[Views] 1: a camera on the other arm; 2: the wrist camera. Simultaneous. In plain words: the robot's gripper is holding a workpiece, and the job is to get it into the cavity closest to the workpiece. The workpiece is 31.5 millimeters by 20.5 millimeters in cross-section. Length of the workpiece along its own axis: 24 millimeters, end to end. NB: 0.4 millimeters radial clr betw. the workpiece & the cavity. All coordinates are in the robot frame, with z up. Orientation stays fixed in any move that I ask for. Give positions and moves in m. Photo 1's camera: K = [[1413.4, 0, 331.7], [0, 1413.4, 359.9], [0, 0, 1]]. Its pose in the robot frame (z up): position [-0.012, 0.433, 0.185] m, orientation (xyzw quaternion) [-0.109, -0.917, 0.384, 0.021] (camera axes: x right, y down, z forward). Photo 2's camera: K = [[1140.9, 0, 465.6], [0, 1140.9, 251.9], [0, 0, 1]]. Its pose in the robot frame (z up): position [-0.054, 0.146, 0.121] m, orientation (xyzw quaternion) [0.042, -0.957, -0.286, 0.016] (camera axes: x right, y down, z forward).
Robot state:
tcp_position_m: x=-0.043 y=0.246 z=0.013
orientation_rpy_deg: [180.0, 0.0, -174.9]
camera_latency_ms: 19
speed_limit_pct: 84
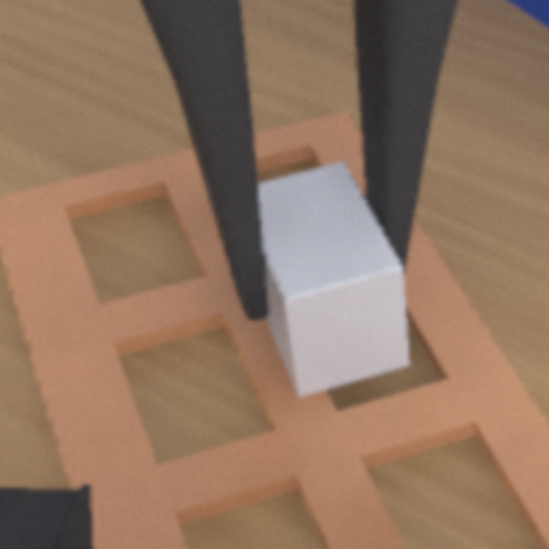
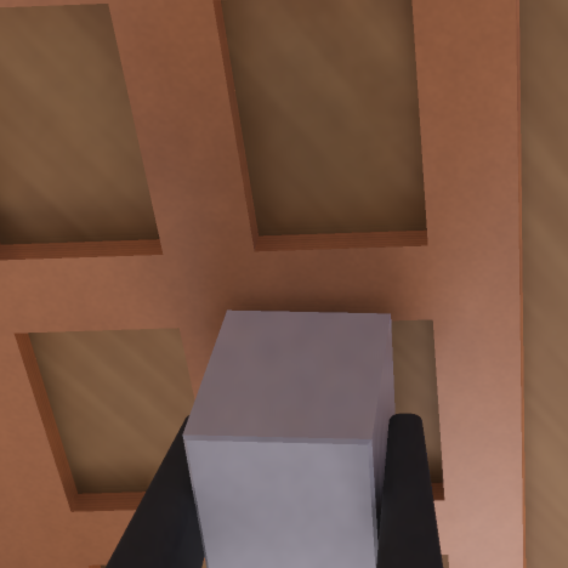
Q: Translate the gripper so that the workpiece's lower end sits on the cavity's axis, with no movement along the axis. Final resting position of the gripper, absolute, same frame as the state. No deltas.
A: x=-0.049 y=0.249 z=0.013
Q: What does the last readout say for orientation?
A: [180.0, 0.0, -174.9]
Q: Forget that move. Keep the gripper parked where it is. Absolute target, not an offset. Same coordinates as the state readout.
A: x=-0.043 y=0.246 z=0.013
